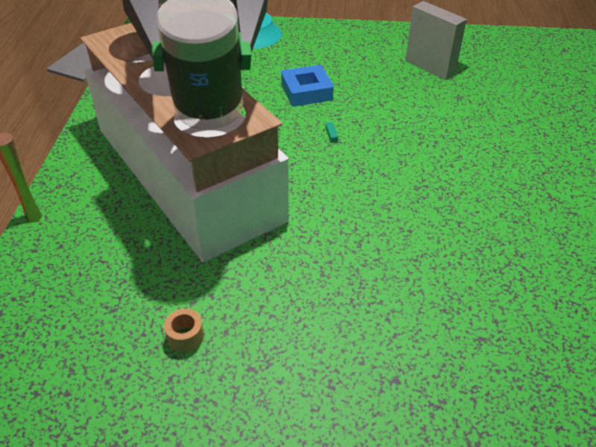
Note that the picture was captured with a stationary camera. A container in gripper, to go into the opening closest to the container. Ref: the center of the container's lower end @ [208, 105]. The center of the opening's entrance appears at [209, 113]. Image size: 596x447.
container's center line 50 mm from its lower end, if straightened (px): [202, 52]
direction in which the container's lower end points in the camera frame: [-0.02, 0.56, 0.83]
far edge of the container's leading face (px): [206, 83]
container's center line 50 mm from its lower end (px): [202, 59]
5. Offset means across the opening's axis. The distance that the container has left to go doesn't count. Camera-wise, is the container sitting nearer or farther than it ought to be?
nearer
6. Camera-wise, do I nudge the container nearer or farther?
farther
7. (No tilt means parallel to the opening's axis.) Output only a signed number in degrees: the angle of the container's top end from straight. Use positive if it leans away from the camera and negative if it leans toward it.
-11
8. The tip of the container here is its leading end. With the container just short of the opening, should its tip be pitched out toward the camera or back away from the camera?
Out toward the camera
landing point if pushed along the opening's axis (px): [210, 117]
